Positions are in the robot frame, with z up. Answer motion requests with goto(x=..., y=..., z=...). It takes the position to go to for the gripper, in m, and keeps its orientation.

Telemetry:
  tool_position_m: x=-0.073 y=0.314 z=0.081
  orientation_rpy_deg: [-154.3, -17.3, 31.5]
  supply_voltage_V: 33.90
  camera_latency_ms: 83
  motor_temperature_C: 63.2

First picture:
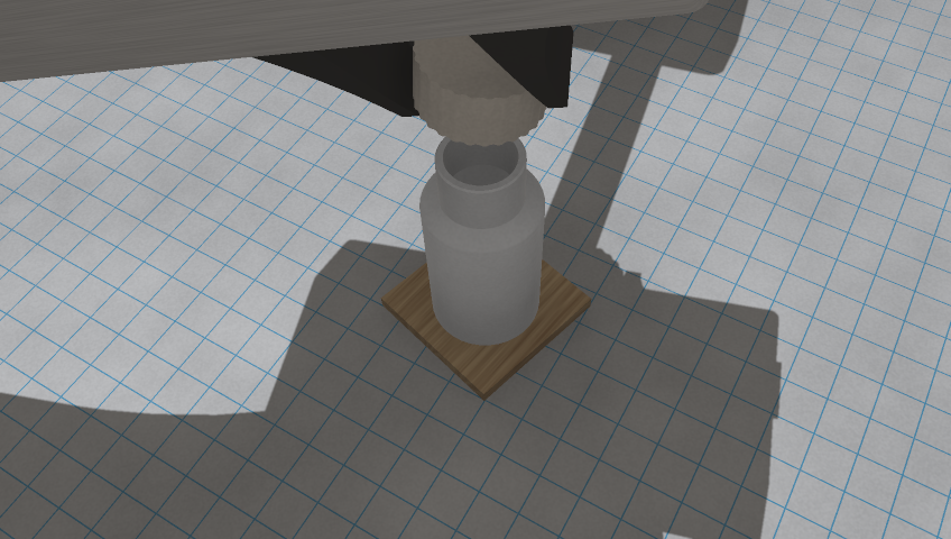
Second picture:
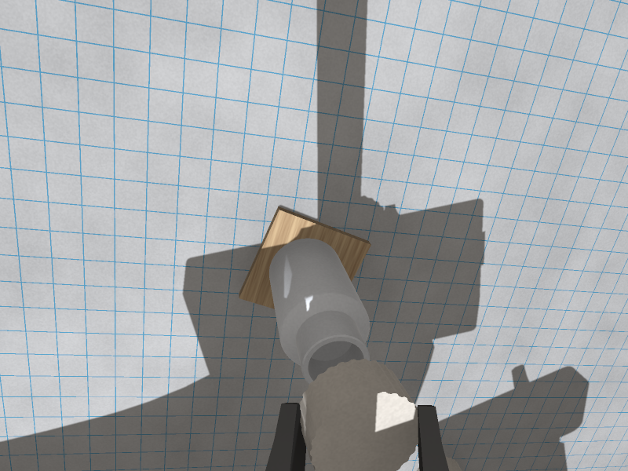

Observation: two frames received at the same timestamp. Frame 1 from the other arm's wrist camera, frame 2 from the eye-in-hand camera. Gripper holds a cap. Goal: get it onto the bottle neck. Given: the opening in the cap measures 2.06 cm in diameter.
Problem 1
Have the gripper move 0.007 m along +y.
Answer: goto(x=-0.073, y=0.321, z=0.081)
